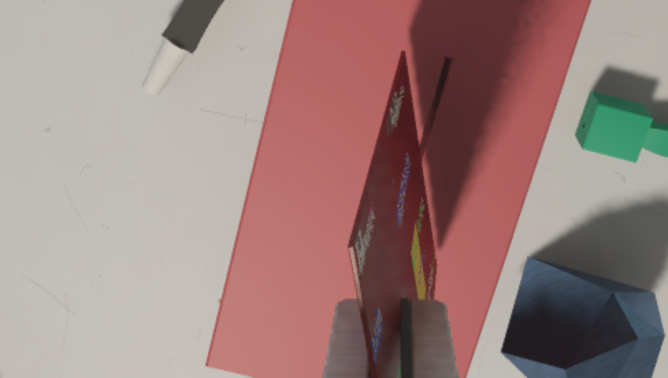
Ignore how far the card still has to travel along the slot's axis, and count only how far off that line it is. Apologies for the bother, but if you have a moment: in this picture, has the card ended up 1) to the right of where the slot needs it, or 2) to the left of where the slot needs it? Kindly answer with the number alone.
1
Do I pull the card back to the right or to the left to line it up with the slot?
left
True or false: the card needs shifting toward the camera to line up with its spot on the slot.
False
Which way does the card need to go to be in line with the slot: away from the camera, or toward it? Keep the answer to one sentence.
It needs to go away from the camera.
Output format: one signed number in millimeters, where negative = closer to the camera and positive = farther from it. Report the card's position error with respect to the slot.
-3
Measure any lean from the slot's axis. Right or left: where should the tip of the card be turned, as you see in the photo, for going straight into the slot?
left
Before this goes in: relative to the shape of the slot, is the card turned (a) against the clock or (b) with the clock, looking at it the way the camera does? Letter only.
a
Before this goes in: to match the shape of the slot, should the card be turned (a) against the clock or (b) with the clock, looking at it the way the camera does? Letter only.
b
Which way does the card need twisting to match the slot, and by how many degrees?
Clockwise, 23°
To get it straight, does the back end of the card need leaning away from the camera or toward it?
Toward the camera
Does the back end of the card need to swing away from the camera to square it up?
No
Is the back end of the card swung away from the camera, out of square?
Yes
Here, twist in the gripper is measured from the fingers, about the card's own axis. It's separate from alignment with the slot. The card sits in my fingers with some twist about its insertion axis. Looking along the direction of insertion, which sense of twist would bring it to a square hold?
Clockwise
